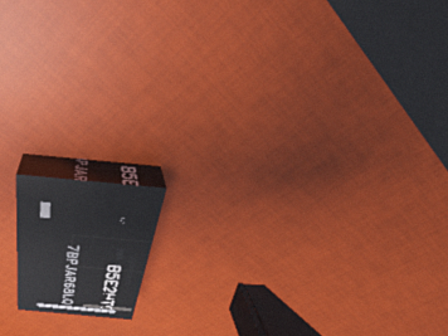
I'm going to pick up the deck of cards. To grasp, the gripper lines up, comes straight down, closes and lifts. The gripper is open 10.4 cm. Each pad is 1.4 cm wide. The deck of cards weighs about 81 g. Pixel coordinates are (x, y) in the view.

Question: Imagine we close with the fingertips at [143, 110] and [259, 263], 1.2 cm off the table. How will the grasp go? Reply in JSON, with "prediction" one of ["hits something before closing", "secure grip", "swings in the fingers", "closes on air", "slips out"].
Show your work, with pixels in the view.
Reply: Way in: clear.
Between the pads: nothing. They close 0.4 cm to the side of it.
Answer: {"prediction": "closes on air"}
